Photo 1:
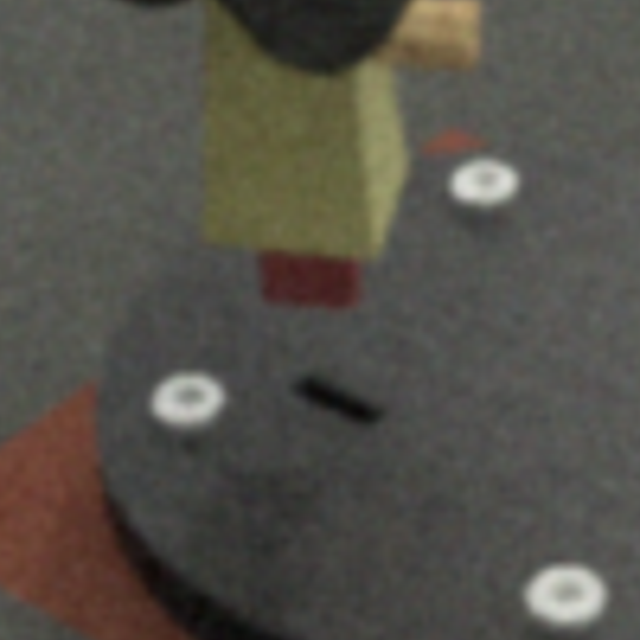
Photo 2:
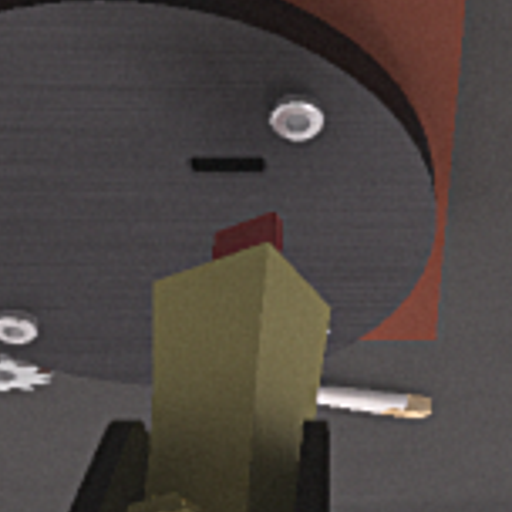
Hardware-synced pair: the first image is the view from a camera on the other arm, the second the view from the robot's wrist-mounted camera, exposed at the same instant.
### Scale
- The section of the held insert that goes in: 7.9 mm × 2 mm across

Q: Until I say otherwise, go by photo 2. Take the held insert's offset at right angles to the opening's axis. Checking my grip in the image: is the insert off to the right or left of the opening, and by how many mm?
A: Right, 3 mm
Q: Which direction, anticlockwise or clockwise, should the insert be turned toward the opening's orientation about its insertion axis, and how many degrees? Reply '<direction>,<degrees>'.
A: clockwise,28
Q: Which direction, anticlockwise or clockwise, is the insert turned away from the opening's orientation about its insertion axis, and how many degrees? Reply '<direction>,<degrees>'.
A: anticlockwise,28
